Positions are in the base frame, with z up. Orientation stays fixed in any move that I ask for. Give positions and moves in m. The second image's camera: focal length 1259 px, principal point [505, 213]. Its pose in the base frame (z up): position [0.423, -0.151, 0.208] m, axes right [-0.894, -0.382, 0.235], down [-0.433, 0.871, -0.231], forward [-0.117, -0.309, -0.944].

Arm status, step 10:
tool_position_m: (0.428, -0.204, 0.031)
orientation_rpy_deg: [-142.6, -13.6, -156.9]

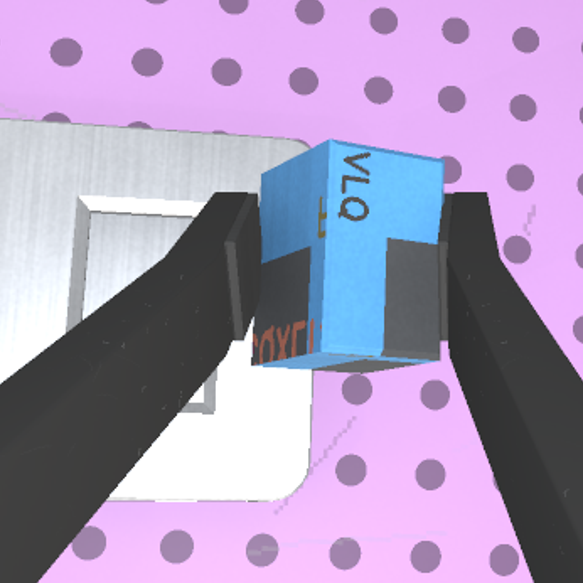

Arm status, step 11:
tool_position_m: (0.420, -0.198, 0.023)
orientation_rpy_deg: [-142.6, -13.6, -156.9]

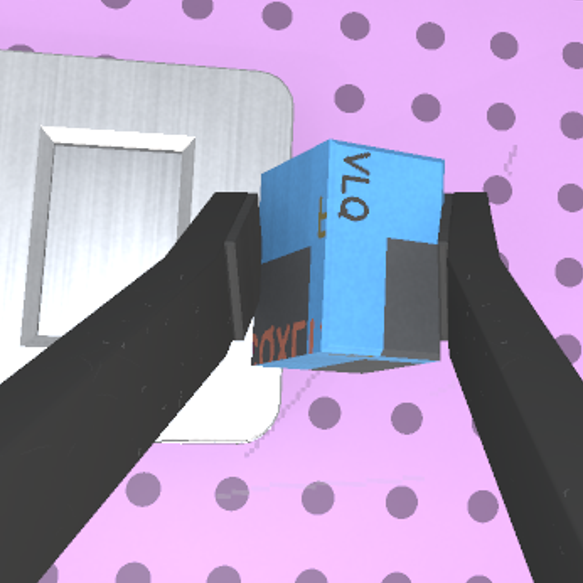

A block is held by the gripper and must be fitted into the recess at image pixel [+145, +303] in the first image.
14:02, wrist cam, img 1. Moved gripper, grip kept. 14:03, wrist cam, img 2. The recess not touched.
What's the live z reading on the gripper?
0.023 m
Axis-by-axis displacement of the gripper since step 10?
(-0.008, 0.006, -0.008)
